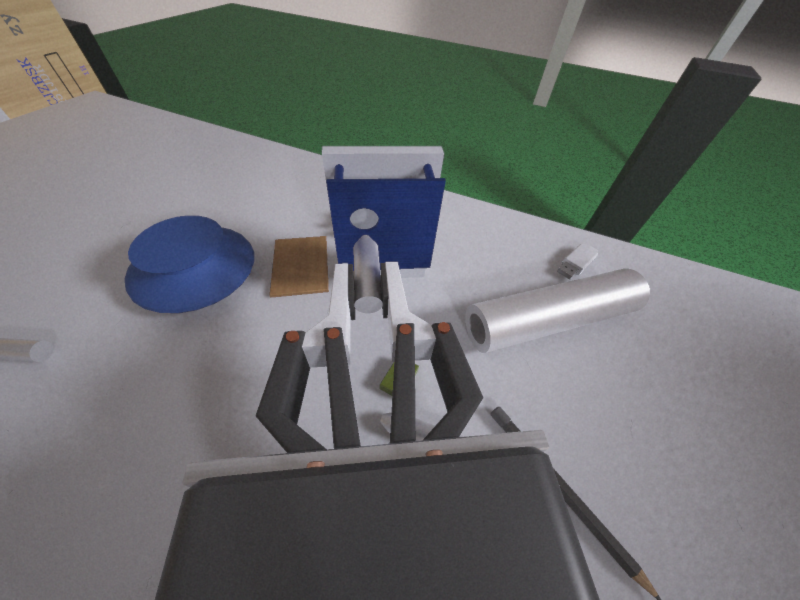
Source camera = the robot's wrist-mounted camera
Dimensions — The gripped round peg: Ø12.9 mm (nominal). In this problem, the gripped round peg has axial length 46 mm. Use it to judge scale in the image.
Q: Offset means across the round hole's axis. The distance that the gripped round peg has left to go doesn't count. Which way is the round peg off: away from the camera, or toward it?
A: away

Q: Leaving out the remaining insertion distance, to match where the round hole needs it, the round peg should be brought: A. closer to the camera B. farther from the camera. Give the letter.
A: A

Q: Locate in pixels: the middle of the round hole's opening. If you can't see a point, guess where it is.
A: [364, 220]

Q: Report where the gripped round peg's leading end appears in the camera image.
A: [365, 238]

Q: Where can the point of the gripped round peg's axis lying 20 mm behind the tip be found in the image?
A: [366, 264]

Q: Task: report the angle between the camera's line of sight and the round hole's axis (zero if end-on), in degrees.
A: 38

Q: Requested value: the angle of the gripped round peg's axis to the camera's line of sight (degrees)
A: 41

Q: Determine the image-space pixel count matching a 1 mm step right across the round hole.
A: 1.8

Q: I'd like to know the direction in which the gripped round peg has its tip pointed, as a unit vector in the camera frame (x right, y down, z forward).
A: [-0.10, -0.79, 0.61]

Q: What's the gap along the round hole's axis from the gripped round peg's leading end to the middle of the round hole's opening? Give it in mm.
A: 11.3 mm

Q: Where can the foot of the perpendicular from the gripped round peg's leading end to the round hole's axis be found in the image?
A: [365, 234]

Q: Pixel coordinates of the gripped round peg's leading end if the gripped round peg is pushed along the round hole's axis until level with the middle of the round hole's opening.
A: [364, 225]
